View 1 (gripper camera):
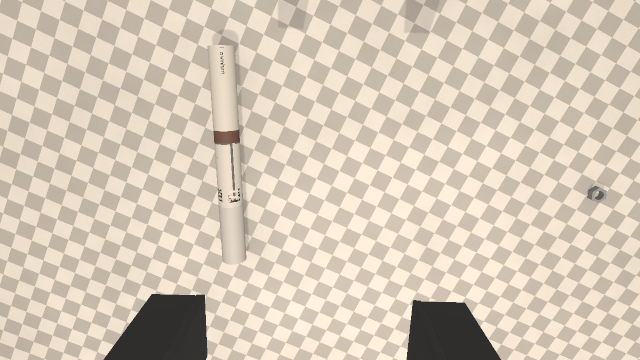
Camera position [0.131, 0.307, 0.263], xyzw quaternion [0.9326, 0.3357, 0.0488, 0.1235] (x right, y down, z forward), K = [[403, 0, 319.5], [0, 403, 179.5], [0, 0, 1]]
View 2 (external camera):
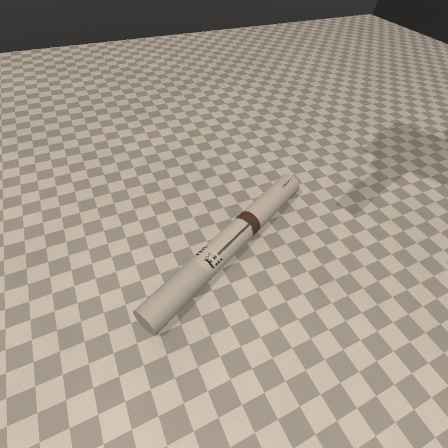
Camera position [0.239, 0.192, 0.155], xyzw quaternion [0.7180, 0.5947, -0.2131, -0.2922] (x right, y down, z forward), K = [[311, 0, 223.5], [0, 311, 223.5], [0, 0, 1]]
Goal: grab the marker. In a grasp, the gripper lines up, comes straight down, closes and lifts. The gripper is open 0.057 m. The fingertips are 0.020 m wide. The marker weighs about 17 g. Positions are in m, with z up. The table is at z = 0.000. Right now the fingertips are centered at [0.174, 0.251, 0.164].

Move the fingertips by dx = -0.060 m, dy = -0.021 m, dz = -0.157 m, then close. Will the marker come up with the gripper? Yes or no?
Yes

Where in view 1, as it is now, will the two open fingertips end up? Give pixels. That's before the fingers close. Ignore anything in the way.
[175, 146] and [264, 149]

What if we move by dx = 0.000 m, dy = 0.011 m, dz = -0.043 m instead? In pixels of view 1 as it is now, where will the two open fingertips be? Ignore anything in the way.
[253, 236] and [403, 240]

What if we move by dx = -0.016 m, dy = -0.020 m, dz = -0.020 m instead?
[147, 302] and [319, 307]
